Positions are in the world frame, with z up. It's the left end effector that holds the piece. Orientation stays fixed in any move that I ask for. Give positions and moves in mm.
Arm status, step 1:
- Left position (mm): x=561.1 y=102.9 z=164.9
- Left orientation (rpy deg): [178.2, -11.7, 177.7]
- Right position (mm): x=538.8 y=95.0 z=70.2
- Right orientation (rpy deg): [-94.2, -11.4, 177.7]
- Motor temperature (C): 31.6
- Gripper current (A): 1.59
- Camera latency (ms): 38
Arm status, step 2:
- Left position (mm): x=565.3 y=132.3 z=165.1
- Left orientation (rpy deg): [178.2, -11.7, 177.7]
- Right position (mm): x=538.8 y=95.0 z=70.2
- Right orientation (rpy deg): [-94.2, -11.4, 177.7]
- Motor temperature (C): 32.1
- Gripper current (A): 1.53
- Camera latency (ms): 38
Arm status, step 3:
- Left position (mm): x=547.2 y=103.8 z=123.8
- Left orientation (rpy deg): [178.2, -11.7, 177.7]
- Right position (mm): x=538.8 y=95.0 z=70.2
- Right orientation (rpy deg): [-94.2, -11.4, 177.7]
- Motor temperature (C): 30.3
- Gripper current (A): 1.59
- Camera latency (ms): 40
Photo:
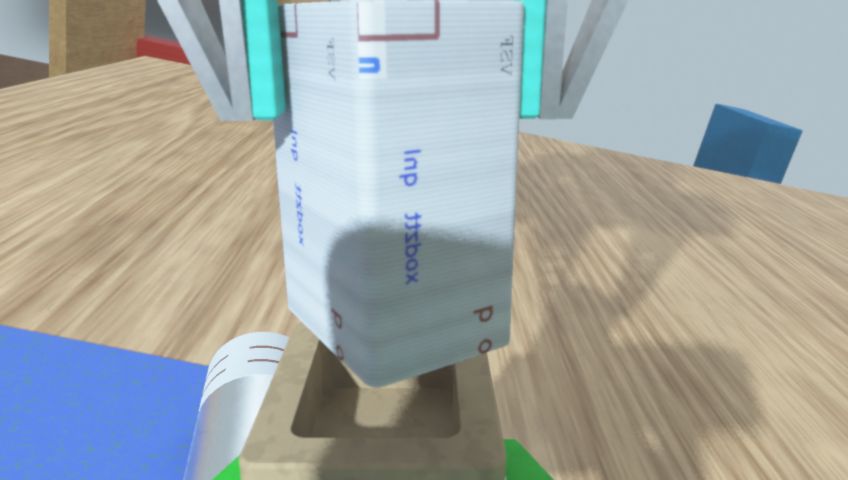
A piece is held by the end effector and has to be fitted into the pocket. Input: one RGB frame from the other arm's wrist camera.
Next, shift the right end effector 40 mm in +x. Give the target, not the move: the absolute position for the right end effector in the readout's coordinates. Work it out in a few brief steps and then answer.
Now at x=538.8 y=95.0 z=70.2
Move by x=40.0 y=0.0 z=0.0
x: 538.8 + 40.0 = 578.8
y: 95.0 + 0.0 = 95.0
z: 70.2 + 0.0 = 70.2
Answer: x=578.8 y=95.0 z=70.2
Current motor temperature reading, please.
30.3 C
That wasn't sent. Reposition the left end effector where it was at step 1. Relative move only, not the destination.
x=13.9 y=-0.9 z=41.1
